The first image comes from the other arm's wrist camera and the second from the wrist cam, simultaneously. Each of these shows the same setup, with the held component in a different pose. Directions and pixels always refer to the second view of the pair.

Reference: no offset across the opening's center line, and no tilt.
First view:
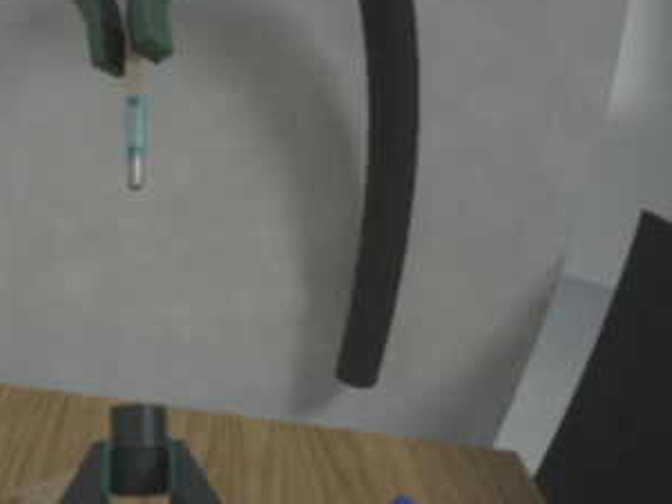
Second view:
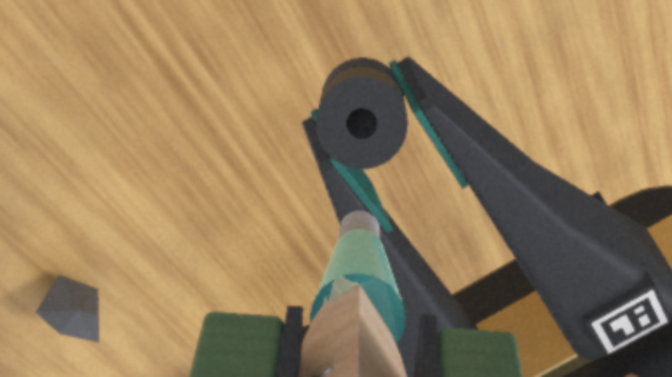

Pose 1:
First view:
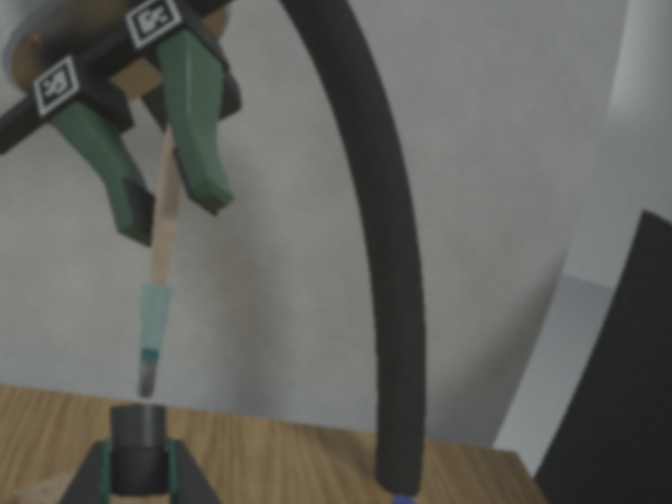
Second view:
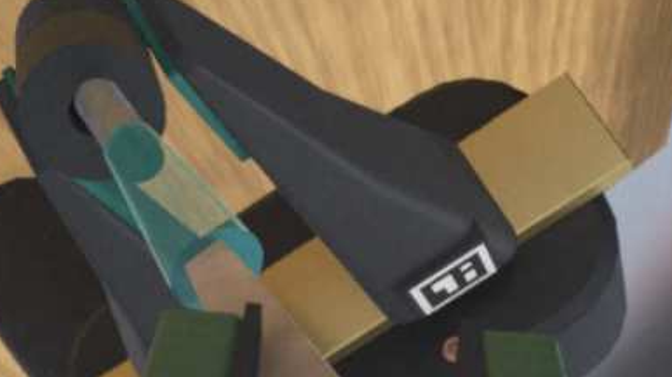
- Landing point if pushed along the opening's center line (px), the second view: (91, 83)
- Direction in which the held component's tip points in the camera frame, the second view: [-0.50, -0.65, 0.58]

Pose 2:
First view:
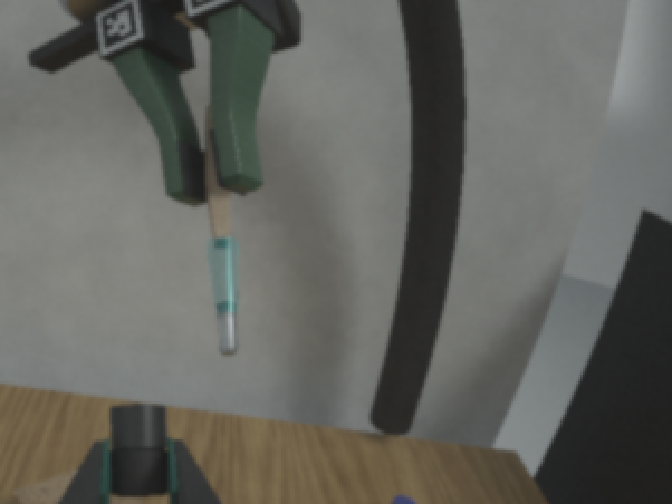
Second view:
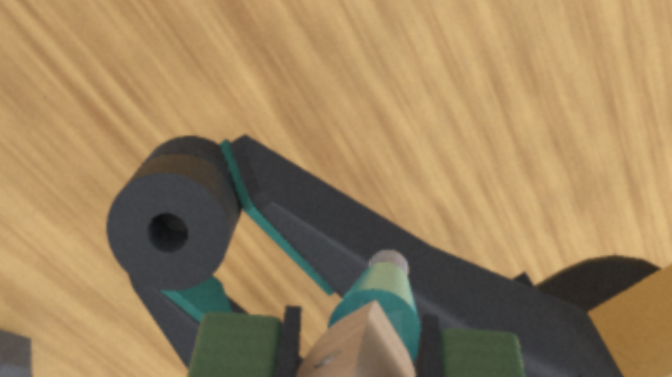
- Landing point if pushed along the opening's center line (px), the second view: (386, 240)
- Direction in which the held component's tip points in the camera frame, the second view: [0.04, -0.31, 0.95]
